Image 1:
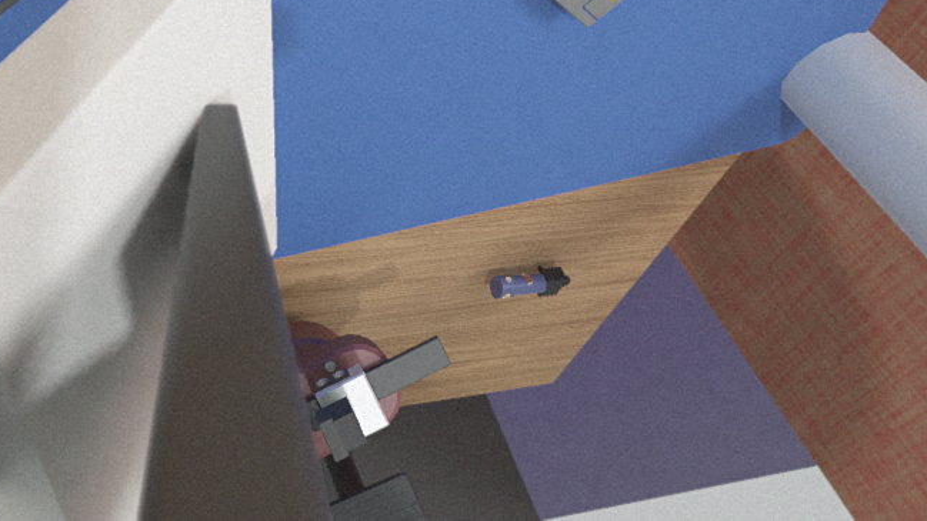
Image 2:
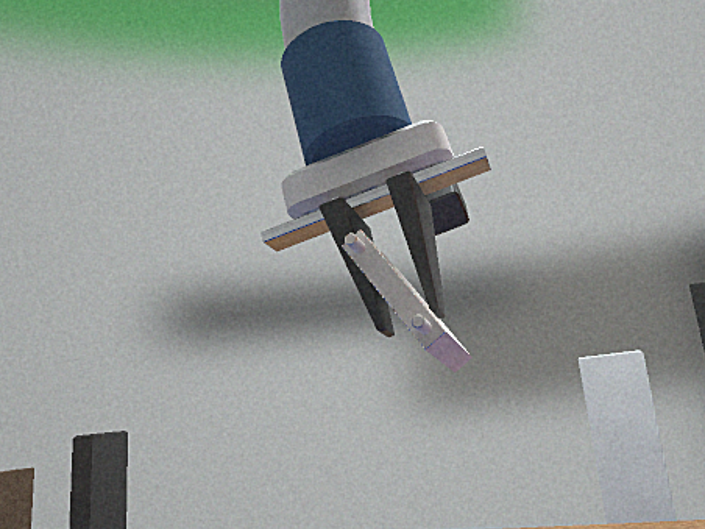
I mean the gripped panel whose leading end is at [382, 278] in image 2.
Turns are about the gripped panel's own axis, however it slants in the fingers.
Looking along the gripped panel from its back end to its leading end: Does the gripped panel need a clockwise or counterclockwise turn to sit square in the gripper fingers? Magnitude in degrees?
22.0° counterclockwise
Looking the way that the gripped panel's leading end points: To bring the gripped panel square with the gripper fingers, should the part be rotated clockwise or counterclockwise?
Counterclockwise
